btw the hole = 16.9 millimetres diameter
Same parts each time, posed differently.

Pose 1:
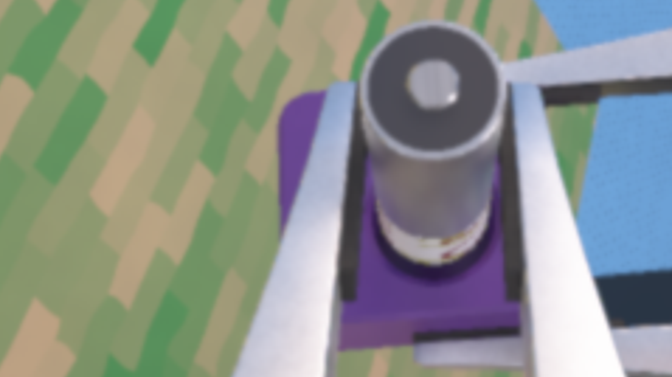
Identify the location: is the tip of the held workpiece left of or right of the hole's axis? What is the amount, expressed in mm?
0 mm
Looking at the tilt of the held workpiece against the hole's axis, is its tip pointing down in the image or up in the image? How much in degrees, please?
0 degrees
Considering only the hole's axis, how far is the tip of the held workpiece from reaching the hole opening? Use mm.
Hard to tell from nearly end-on: roughly 0 to 16 mm. A side view would settle it.

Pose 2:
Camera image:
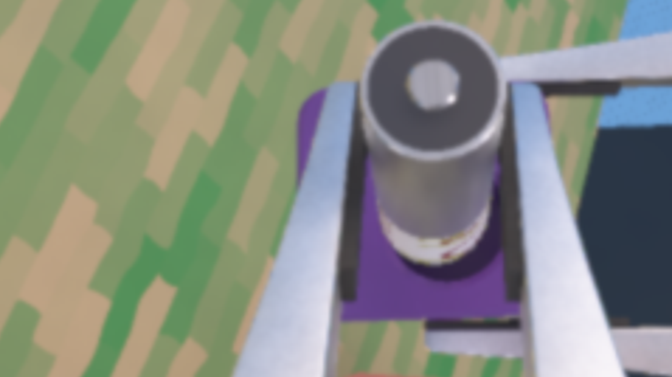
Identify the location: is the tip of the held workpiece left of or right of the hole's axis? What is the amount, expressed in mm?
Left, 2 mm
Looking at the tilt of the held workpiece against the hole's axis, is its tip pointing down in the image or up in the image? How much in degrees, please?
Down, 9 degrees
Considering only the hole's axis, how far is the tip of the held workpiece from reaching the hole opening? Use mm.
Hard to tell from nearly end-on: roughly 1 to 20 mm. A side view would settle it.

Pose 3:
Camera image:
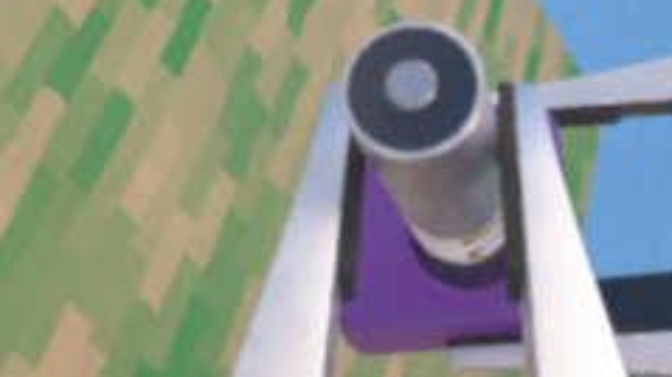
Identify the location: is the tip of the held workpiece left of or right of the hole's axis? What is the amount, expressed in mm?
Left, 1 mm
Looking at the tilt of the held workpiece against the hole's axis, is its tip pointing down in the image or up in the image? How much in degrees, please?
0 degrees
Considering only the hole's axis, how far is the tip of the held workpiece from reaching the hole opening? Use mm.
Hard to tell from nearly end-on: roughly 11 to 32 mm. A side view would settle it.

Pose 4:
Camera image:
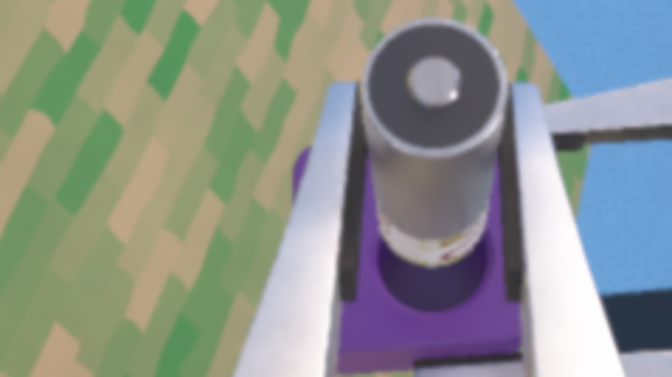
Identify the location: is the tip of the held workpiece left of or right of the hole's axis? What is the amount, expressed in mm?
0 mm
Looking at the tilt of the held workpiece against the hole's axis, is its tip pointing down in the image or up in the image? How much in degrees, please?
0 degrees
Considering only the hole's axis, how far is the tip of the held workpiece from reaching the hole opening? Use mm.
Hard to tell from nearly end-on: roughly 19 to 40 mm. A side view would settle it.

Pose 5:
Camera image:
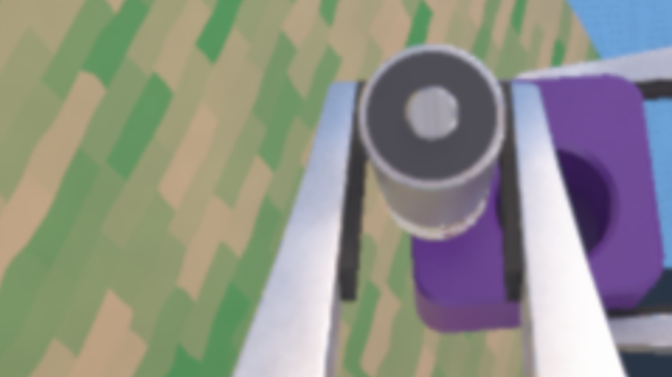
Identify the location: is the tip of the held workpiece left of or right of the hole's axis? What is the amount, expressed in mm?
Left, 17 mm
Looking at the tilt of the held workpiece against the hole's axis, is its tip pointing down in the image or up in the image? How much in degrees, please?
Up, 7 degrees
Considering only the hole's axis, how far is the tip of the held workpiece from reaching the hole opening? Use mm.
Hard to tell from nearly end-on: roughly 5 to 25 mm. A side view would settle it.

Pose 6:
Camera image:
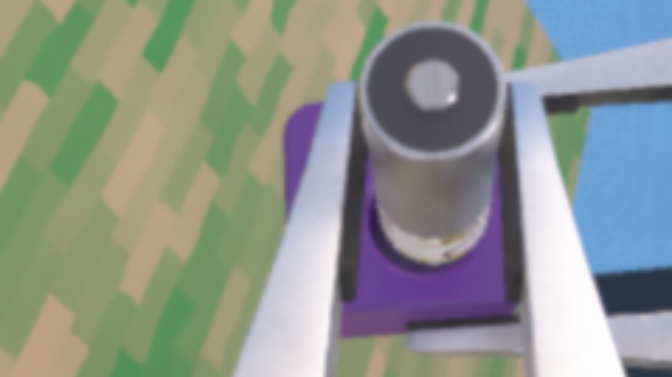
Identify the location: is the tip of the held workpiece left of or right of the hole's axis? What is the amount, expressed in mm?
Right, 1 mm
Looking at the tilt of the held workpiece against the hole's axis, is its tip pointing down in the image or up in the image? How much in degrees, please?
0 degrees
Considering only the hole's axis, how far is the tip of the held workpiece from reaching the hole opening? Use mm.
Hard to tell from nearly end-on: roughly 15 to 35 mm. A side view would settle it.
